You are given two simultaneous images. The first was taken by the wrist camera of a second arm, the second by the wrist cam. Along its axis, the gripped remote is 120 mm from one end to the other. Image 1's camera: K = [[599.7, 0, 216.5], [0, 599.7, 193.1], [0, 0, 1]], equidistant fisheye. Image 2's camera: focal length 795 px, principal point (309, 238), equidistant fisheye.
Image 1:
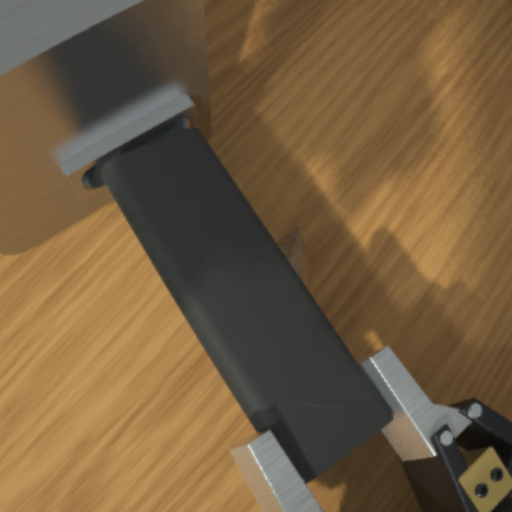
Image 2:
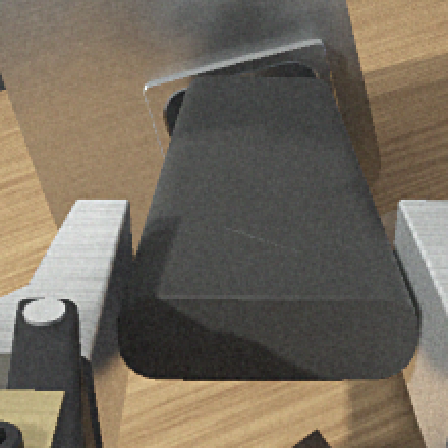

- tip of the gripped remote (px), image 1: (150, 151)
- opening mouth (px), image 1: (136, 154)
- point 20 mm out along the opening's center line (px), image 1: (164, 199)
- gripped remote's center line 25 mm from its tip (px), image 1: (186, 208)
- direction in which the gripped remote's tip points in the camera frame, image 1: [-0.52, -0.78, 0.33]
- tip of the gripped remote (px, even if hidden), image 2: (259, 100)
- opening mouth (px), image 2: (242, 105)
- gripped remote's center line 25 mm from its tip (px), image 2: (259, 126)
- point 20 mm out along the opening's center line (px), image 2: (242, 126)
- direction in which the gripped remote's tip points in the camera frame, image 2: [-0.07, -0.42, 0.91]
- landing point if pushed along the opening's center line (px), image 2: (258, 97)
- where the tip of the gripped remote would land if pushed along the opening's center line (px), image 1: (147, 146)

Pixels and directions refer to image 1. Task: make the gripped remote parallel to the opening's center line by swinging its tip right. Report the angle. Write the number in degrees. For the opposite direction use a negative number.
0

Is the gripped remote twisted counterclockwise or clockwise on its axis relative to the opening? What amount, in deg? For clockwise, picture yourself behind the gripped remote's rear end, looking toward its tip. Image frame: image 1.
16 deg clockwise

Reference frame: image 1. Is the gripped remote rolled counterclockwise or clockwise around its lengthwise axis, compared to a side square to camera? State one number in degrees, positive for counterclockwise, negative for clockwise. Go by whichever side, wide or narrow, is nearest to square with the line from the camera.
-23

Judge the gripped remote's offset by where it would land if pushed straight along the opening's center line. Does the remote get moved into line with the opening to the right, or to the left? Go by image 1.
left

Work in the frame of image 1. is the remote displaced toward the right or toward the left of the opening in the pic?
toward the right

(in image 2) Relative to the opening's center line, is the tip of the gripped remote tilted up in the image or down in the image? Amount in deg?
0 deg
